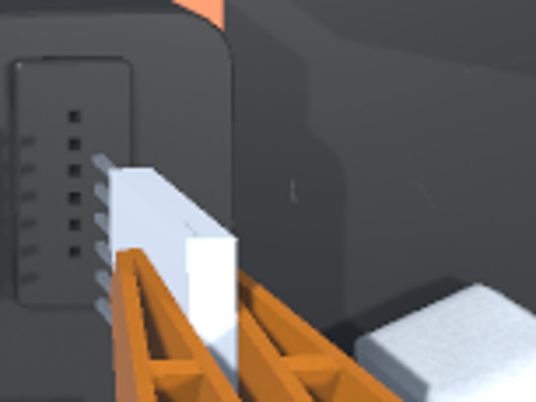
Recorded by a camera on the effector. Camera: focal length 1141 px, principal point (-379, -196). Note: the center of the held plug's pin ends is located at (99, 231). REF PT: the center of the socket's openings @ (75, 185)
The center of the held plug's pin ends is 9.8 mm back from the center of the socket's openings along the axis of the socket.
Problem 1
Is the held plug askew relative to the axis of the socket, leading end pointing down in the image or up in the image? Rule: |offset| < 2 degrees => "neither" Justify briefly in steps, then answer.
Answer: Leading end at (99, 231)
20 mm back along its center line: (180, 317)
If it were straight, that would be at (179, 317)
The difference has a component of 0.3 px down in the image
At about 9.7 px/mm, that's 0.3 / 9.7 = 0.0 mm
Its back end leans asin(0.0 / 20) = 0° that way
=> neither

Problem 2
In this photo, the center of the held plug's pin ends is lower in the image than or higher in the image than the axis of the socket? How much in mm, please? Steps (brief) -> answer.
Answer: Leading end at (99, 231), socket at (75, 185)
Gap along the axis ≈ 9.8 mm
Pushed straight in, it lands at (68, 198)
Its miss has a component of 13.2 px down in the image
Scale that way ≈ 7.75 px/mm
Offset = 13.2 / 7.75 = 1.7 mm
=> lower, 1.7 mm
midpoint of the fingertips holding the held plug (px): (160, 267)
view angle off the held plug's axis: 31 degrees
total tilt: 0 degrees
